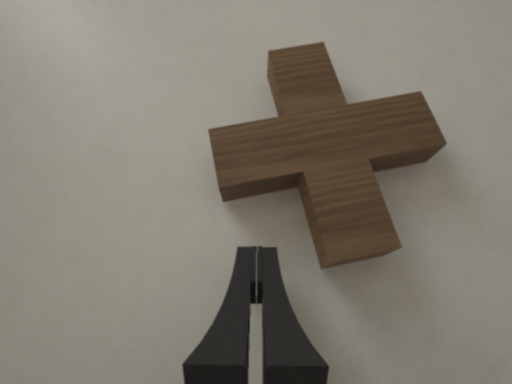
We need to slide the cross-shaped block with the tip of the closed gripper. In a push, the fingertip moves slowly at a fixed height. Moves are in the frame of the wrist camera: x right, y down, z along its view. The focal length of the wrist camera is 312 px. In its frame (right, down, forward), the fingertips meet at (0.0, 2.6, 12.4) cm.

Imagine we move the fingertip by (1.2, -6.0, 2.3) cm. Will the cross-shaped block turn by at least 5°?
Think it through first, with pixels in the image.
The push goes from (256, 256) to (283, 119).
In the image, it goes mostly up.
The center of mass is at (322, 146).
The push's line passes left of the center of mass.
Pushing up, left of the center of mass, turns it clockwise.
Answer: Yes

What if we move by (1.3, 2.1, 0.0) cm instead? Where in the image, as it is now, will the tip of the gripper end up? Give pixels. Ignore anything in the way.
(290, 308)

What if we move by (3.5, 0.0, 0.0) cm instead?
(344, 256)

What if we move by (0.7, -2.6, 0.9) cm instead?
(273, 190)
